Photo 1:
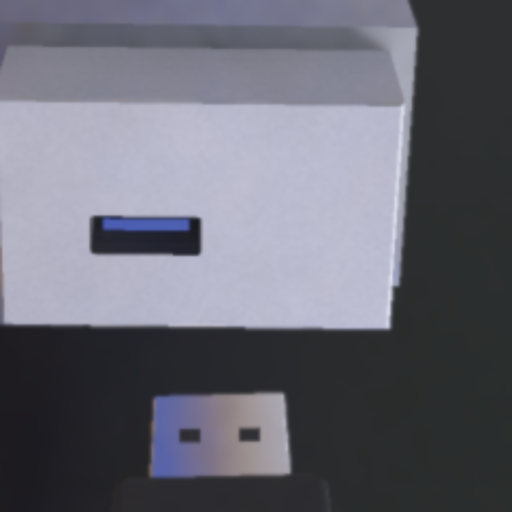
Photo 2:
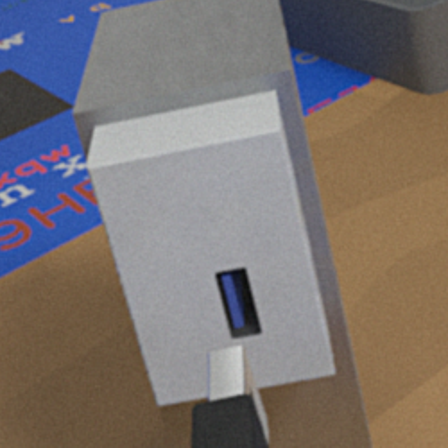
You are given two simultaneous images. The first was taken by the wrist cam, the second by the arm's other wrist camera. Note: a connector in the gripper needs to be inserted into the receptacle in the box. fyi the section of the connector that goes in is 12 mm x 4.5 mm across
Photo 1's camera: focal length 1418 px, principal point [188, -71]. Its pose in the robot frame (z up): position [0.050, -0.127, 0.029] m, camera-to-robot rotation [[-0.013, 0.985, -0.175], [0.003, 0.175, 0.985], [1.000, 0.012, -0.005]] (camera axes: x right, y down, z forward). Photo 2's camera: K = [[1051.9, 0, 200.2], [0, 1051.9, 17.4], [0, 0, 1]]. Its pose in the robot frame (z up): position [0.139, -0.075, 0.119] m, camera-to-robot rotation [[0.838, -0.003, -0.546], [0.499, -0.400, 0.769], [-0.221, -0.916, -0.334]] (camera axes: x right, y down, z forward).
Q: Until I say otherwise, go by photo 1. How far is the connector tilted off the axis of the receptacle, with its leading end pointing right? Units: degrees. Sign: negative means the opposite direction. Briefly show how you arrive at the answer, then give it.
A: Leading end at [219, 413]
10 mm back along its center line: [221, 490]
If it were straight, that would be at [221, 490]
The difference has a component of 0.0 px left
At about 11.6 px/mm, that's 0.0 / 11.6 = 0.0 mm
Its tail end leans asin(0.0 / 10) = 0° that way
So: 0
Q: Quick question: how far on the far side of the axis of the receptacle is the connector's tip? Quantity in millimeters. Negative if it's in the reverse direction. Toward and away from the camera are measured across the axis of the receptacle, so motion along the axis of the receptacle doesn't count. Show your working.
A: Photo 1: leading end at [219, 413], receptacle at [145, 235]
Photo 2: leading end at [238, 385], receptacle at [238, 303]
Let g be the gap along the axis, d the offset away from photo 1's camera, and s the offset to the right in photo 1
s ≈ 8.0 mm
In photo 1 it looks 15.6 mm out along the axis: 0.54 g + 0.84 d - 0.04 s = 15.6
In photo 2 it looks 9.9 mm out along the axis: 0.58 g - 0.13 d - 0.8 s = 9.9
Solving: g = 28.3 mm, d = 0.8 mm
So: 0.8
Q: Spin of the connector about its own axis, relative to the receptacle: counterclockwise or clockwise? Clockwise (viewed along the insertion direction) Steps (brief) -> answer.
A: Across its leading end, its midline runs from [155, 414] to [284, 411]
Matched to the receptacle, that would run from [155, 412] to [284, 414]
So it's rolled about 3° counterclockwise
So: Counterclockwise
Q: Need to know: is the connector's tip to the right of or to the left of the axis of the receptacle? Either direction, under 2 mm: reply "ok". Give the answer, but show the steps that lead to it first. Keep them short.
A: Leading end at [219, 413], receptacle at [145, 235]
Gap along the axis ≈ 28.4 mm
Pushed straight in, it lands at [216, 243]
Its miss has a component of 71.3 px right
Scale that way ≈ 8.96 px/mm
Offset = 71.3 / 8.96 = 8.0 mm
So: Right
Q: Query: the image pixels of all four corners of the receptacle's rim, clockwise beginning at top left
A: [89, 215], [202, 217], [201, 255], [90, 254]
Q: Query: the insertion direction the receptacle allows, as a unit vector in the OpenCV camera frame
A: [0.01, -0.34, 0.94]
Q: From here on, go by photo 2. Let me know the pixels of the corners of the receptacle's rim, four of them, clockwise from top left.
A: [213, 272], [246, 266], [262, 333], [231, 339]
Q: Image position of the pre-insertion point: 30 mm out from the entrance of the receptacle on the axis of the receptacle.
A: [244, 445]
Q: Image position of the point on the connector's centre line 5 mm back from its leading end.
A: [239, 413]
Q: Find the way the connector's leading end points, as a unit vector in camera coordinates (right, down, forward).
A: [0.01, -0.34, 0.94]
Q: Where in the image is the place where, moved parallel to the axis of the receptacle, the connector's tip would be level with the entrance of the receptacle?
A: [233, 259]
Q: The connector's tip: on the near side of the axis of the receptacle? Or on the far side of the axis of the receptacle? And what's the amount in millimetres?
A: Near side, 8.0 mm
